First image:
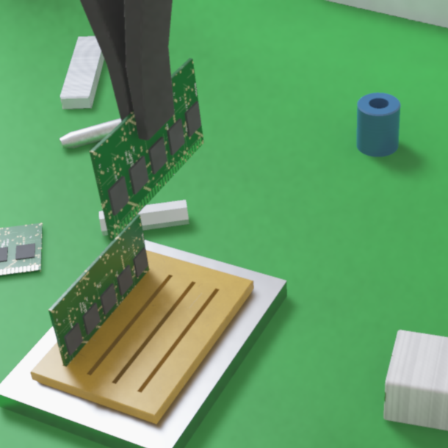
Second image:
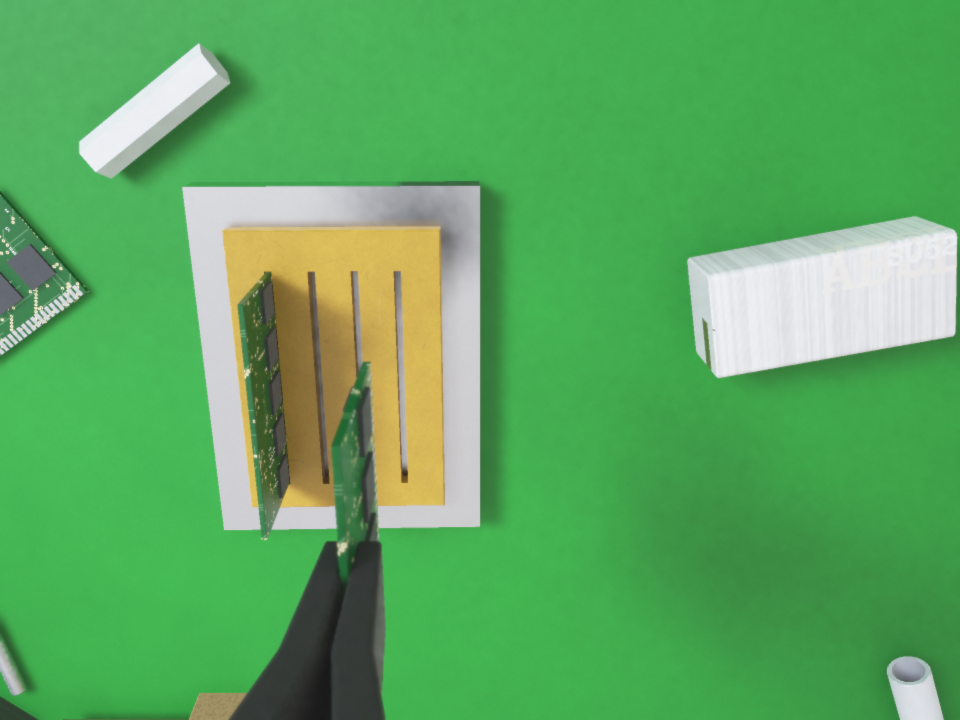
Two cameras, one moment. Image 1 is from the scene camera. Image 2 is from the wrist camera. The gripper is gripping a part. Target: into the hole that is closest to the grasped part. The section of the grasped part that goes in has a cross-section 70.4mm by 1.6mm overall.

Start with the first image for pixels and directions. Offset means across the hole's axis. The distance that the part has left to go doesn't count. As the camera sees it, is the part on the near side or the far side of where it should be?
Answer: the far side
